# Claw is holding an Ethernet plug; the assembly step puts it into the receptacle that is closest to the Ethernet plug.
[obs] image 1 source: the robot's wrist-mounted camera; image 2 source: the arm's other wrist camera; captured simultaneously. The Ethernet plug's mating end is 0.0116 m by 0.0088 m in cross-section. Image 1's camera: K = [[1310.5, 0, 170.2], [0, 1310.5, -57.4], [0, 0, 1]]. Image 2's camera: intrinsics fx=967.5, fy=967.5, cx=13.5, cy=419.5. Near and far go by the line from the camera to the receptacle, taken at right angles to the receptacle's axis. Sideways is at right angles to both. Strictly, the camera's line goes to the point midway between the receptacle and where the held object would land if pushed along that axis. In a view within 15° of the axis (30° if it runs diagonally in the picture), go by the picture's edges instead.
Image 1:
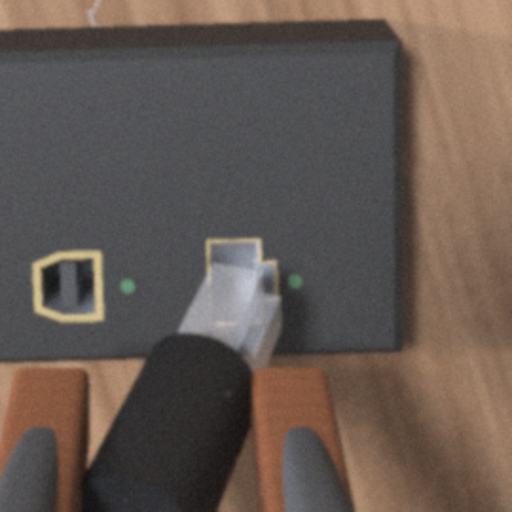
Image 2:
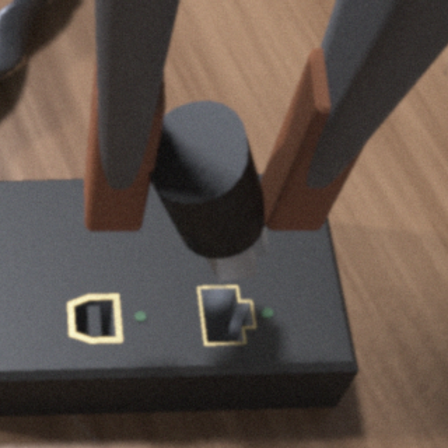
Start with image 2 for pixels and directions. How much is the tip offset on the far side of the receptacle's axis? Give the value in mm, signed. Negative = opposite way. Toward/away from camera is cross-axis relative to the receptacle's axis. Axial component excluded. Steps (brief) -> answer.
Image 2: tip at (235, 247), receptacle at (221, 315)
Image 1: tip at (239, 303), receptacle at (234, 282)
Let g be the gap along the axis, d the offset away from image 2's camera, and s the offset to the right in image 2
s ≈ -1.4 mm
In image 2 it looks 11.6 mm out along the axis: 0.55 g + 0.84 d + 0.01 s = 11.6
In image 1 it looks 2.7 mm out along the axis: 0.39 g - 0.82 d + 0.42 s = 2.7
Solving: g = 15.8 mm, d = 3.5 mm
=> 3.5

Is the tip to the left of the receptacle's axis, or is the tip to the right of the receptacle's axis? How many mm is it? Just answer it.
Left, 1.4 mm

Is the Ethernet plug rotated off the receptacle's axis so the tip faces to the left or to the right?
Right

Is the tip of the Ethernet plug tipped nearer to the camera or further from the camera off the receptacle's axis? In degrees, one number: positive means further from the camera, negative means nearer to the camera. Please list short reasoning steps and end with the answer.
Tip at (235, 247)
30 mm back along its center line: (206, 176)
If it were straight, that would be at (274, 123)
The difference has a component of 55.9 px nearer to the camera
At about 5.45 px/mm, that's 55.9 / 5.45 = 10.3 mm
Its back end leans asin(10.3 / 30) = 20° that way, so its tip points further from the camera
=> 20

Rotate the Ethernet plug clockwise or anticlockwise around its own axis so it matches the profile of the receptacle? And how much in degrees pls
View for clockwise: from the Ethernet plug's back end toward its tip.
Anticlockwise, 2°
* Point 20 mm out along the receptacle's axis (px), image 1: (242, 346)
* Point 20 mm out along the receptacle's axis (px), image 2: (242, 251)
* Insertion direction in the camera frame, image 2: [0.02, 0.43, 0.90]
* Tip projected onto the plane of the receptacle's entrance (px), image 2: (219, 297)
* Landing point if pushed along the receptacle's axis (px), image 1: (234, 256)

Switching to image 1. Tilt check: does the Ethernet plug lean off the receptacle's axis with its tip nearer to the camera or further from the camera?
Nearer

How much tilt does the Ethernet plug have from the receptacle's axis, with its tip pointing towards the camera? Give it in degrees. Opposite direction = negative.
12
